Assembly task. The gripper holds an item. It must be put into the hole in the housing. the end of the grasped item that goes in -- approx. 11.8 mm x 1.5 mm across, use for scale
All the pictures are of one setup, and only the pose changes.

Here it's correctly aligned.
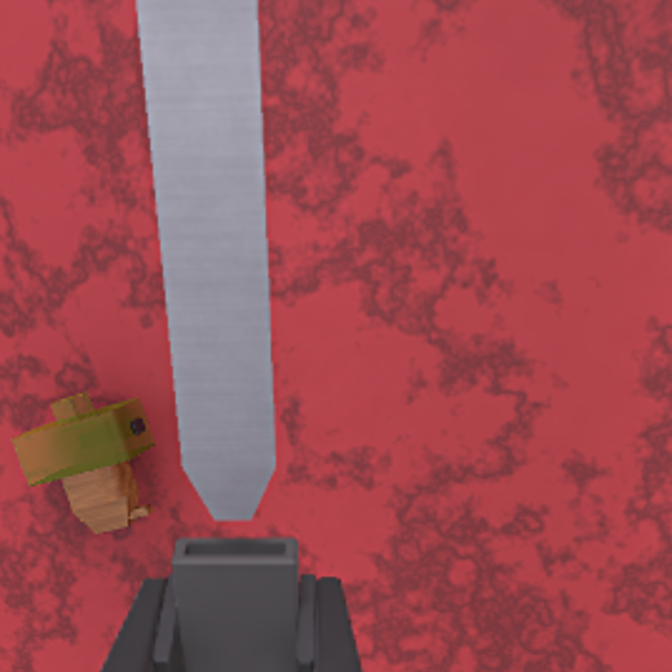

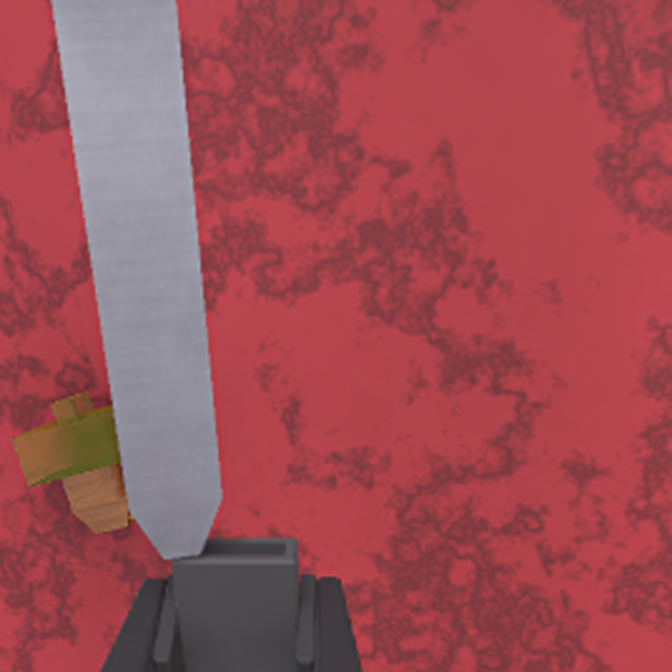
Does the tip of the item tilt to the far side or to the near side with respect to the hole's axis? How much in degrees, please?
near side, 1°
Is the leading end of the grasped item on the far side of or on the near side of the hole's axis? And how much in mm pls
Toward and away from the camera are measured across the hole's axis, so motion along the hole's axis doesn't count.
near side, 1.8 mm
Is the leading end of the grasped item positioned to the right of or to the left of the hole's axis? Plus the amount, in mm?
left, 7.1 mm
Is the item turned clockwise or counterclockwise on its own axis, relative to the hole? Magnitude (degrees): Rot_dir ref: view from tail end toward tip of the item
counterclockwise, 14°
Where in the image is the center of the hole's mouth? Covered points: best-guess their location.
(235, 548)
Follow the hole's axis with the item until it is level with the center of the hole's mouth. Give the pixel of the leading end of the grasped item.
(182, 560)
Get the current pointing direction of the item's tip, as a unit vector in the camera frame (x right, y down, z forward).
[0.04, 0.85, 0.53]

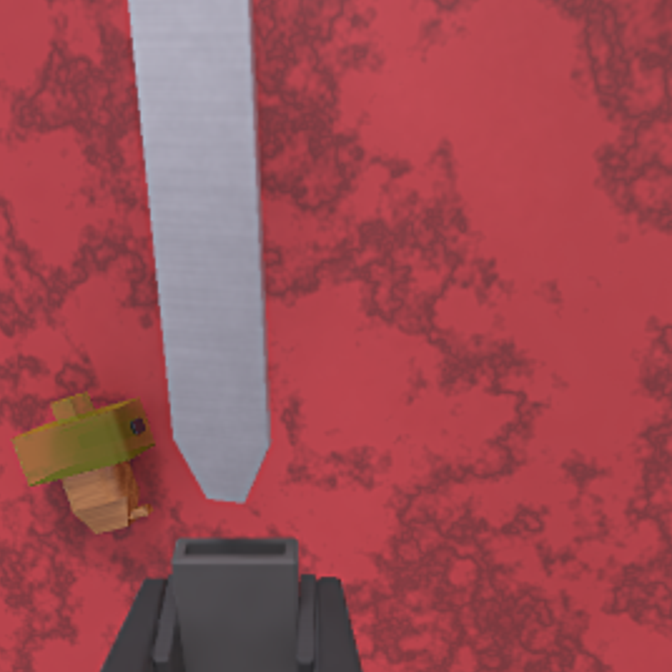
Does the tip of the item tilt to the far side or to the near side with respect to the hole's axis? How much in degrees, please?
0°
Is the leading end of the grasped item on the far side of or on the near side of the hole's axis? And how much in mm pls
near side, 5.4 mm
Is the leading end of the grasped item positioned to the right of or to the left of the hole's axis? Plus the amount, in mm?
left, 0.7 mm
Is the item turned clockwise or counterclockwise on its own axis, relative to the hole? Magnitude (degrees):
clockwise, 13°
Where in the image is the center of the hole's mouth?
(235, 548)
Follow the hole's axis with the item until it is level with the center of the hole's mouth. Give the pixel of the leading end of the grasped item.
(231, 571)
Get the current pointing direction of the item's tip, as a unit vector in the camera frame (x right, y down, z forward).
[0.02, 0.84, 0.54]

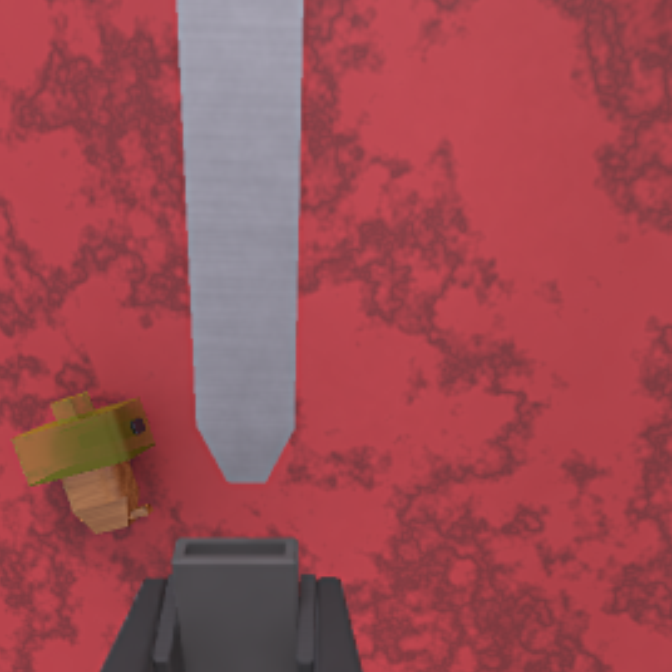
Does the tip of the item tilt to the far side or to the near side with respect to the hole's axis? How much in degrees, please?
far side, 3°
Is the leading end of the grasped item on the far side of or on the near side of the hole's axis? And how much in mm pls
near side, 2.1 mm
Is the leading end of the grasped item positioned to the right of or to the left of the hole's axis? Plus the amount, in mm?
right, 2.0 mm
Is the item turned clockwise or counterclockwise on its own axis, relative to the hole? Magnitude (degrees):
0°
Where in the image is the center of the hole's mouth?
(235, 548)
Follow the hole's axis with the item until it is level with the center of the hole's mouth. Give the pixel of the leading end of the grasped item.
(250, 556)
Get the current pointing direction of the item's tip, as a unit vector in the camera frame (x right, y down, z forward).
[-0.03, 0.81, 0.59]

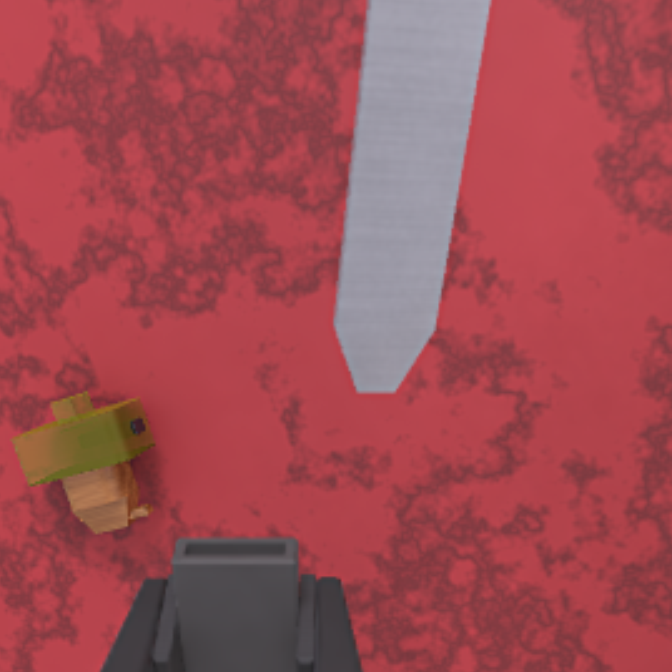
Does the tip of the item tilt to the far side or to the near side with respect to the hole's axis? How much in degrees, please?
far side, 2°
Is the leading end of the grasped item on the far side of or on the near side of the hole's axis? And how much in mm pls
near side, 1.2 mm
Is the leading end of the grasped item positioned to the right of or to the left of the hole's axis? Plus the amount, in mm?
right, 18.3 mm
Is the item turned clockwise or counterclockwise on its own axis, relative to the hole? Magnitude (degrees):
counterclockwise, 12°
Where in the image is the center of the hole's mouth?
(235, 548)
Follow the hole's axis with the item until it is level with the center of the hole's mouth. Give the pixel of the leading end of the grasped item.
(372, 550)
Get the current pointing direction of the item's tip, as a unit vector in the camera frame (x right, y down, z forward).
[-0.09, 0.82, 0.57]

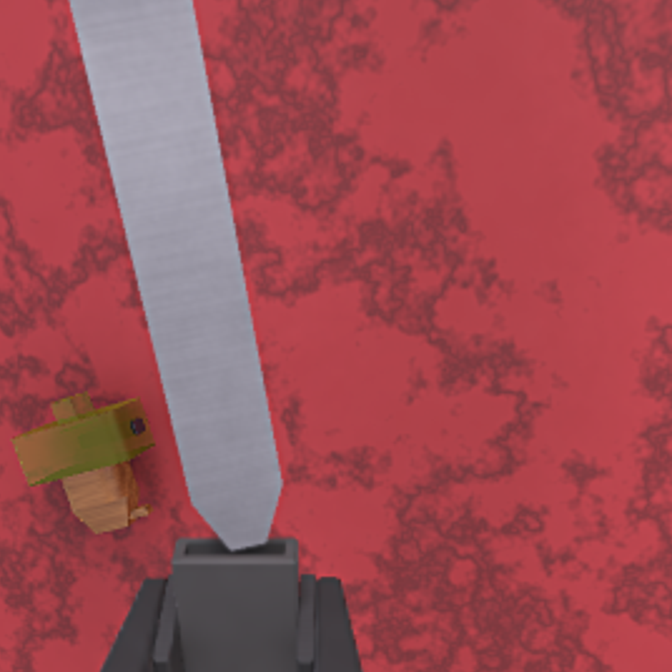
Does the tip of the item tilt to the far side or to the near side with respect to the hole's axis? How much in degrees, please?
near side, 3°
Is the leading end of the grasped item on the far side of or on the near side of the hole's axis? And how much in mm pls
near side, 1.5 mm
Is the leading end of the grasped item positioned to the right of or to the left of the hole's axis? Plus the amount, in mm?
right, 1.7 mm
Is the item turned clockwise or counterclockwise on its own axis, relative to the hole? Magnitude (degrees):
counterclockwise, 11°
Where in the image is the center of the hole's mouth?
(235, 548)
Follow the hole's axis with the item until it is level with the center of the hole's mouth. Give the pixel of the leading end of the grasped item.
(248, 553)
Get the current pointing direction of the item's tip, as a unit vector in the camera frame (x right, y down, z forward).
[0.15, 0.85, 0.51]

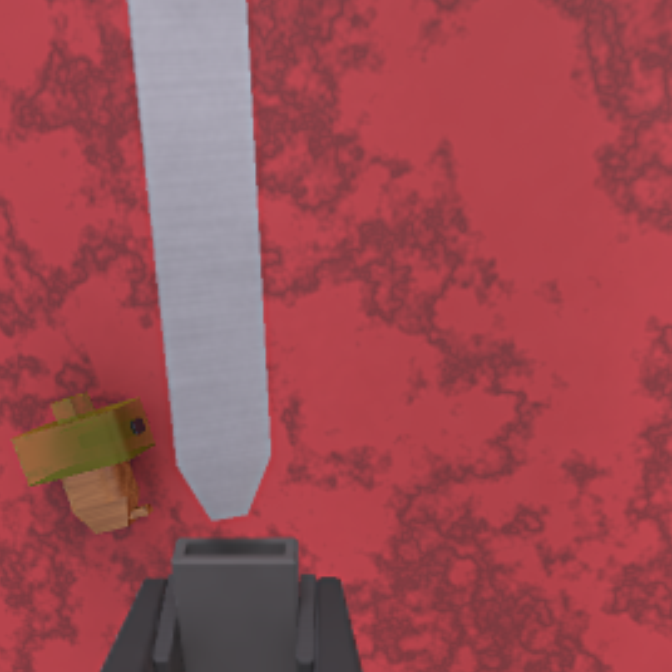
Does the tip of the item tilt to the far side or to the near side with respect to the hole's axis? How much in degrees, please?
near side, 4°
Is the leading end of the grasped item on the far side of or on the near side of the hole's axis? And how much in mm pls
near side, 1.5 mm
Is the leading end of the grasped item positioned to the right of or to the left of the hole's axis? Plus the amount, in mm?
left, 0.6 mm
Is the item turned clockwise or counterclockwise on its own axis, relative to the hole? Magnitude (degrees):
counterclockwise, 19°
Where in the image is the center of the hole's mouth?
(235, 548)
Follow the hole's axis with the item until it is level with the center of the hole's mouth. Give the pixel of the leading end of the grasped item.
(231, 554)
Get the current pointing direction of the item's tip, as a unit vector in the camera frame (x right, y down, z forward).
[0.03, 0.87, 0.49]

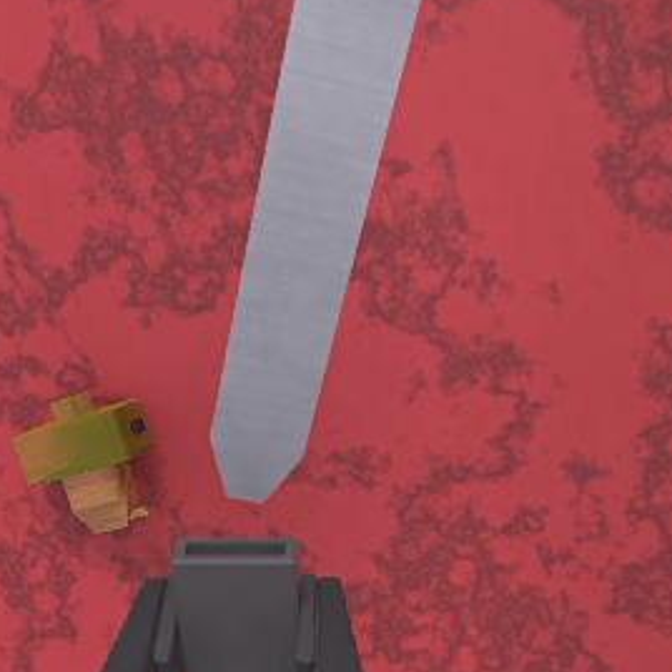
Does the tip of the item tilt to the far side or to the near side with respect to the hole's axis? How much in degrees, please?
far side, 2°
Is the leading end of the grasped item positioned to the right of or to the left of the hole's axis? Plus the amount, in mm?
right, 1.7 mm
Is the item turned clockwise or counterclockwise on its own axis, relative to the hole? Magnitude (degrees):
counterclockwise, 2°
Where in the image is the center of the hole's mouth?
(235, 548)
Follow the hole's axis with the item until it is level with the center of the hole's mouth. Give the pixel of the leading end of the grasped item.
(247, 548)
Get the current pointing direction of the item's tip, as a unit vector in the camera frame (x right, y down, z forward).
[-0.23, 0.81, 0.55]
